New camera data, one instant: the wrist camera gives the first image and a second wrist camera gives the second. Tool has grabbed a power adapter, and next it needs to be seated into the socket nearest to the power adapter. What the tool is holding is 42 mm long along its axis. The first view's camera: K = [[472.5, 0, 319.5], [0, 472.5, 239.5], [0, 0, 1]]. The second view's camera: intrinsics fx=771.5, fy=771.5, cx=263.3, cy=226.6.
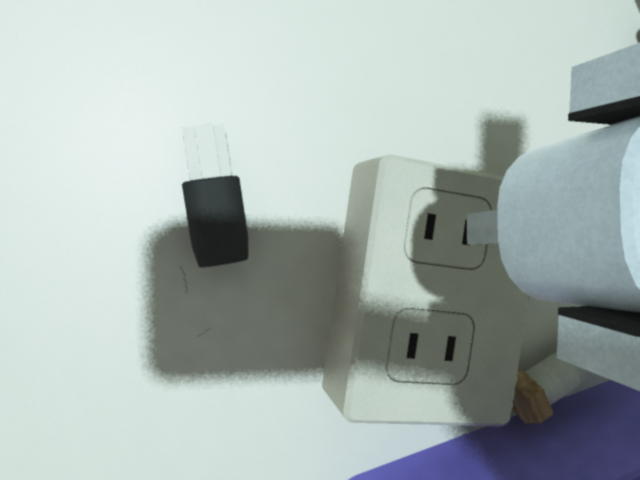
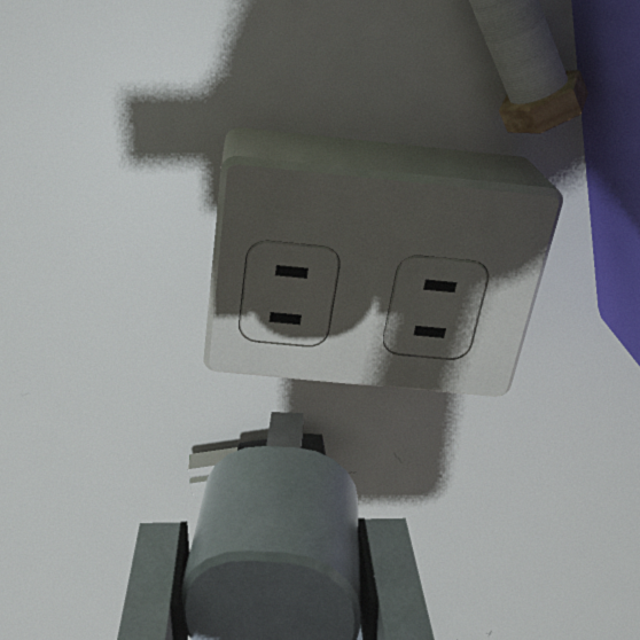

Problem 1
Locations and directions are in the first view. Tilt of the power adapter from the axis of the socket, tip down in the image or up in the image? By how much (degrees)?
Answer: Down, 5.6°

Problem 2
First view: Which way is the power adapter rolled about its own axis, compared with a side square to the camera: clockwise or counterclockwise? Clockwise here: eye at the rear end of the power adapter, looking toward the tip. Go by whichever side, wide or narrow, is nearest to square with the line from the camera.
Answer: Clockwise

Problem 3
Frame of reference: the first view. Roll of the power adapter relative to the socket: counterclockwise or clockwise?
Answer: Counterclockwise

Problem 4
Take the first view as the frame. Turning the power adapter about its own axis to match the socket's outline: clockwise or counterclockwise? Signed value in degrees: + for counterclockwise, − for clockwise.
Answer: -7.3

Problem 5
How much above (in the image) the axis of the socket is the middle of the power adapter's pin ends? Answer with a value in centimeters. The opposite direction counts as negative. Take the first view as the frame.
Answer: 0.08

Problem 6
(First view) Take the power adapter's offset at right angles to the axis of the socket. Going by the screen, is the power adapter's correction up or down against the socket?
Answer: The correction is down on the screen.

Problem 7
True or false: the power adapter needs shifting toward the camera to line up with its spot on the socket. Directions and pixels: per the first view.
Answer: False
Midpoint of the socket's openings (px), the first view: (449, 229)
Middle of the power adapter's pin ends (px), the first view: (495, 229)
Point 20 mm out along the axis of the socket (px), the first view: (490, 232)
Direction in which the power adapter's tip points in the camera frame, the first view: [-0.28, 0.03, 0.96]
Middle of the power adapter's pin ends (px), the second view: (287, 440)
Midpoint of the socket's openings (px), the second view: (288, 295)
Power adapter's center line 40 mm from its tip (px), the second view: (270, 610)
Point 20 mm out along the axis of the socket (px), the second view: (291, 340)
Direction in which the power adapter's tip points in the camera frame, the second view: [0.10, -0.39, 0.92]
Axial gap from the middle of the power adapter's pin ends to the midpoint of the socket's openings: 3.82 cm
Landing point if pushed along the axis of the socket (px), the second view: (282, 338)
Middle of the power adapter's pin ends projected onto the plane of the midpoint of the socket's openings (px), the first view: (412, 224)
